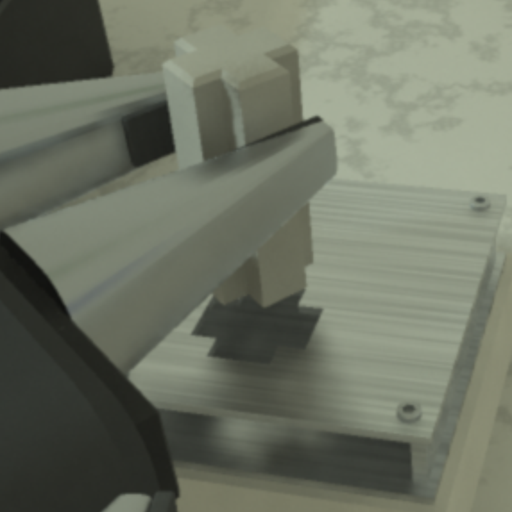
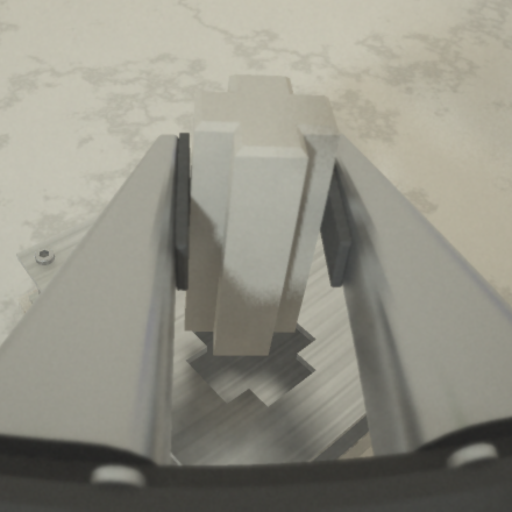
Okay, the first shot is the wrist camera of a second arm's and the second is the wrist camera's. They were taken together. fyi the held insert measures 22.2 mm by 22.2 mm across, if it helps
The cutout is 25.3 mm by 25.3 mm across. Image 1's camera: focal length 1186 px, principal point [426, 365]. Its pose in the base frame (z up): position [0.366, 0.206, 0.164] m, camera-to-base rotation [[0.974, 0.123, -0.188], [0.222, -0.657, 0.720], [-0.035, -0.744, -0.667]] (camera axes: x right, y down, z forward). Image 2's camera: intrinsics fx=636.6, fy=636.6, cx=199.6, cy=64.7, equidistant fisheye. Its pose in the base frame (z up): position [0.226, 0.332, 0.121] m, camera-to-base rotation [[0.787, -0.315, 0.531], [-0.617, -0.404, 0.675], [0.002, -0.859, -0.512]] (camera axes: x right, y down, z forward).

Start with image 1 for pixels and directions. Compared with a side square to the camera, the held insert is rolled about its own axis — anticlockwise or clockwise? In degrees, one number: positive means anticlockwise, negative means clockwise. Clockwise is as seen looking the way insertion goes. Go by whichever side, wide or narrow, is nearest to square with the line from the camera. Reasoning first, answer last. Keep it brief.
Across its tip, its midline runs from [215, 293] to [295, 256]
Square to the camera, that would run from [207, 279] to [303, 270]
So it's rolled about 29° anticlockwise
Answer: 29
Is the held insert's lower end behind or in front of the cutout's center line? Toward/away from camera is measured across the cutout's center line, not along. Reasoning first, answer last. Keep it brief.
Image 1: tip at [256, 274], cutout at [257, 321]
Image 2: tip at [238, 314], cutout at [252, 350]
Let g be the gap along the axis, d the offset away from image 1's camera, and s the offset to the right in image 1
s ≈ 1.3 mm
In image 1 it looks 9.8 mm out along the axis: 0.78 g + 0.63 d = 9.8
In image 2 it looks -3.7 mm across the axis (right is positive): -0.95 d + 0.32 s = -3.7
Solving: g = 9.1 mm, d = 4.3 mm
Answer: Behind
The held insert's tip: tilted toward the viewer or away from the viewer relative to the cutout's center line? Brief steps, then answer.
Tip at [256, 274]
50 mm back along its center line: [231, 60]
If it were straight, that would be at [220, 57]
The difference has a component of 3.9 px toward the viewer
At about 2.55 px/mm, that's 3.9 / 2.55 = 1.5 mm
Its rear end leans asin(1.5 / 50) = 2° that way, so its tip points away from the viewer
Answer: Away
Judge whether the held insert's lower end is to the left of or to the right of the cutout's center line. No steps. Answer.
Right
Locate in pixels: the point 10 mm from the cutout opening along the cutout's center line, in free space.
[251, 284]
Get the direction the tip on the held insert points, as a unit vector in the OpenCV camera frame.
[-0.01, 0.73, 0.68]
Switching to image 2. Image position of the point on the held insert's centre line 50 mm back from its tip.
[264, 116]
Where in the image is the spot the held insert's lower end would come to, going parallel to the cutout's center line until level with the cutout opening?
[236, 339]
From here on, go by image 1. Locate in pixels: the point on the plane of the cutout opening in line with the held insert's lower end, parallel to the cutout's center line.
[261, 308]
